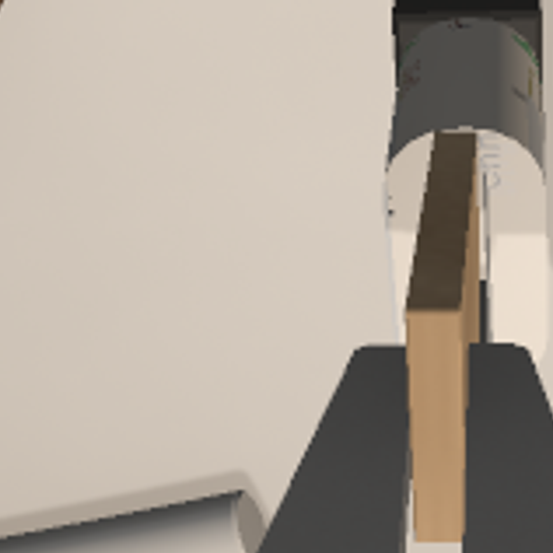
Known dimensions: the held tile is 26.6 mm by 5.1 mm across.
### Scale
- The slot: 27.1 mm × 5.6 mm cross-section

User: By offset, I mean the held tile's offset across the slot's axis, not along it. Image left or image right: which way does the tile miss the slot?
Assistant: Image left
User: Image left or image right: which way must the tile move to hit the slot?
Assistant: Image right
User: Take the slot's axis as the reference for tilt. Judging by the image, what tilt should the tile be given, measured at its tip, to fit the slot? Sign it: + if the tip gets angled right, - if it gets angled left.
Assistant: -2°
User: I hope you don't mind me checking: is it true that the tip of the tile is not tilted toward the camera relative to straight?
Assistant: Yes
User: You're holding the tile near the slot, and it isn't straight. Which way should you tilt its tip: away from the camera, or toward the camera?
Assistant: toward
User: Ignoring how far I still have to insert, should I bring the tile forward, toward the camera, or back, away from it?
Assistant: I should bring it back.
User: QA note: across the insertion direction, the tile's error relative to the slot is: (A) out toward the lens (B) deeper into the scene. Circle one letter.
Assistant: A
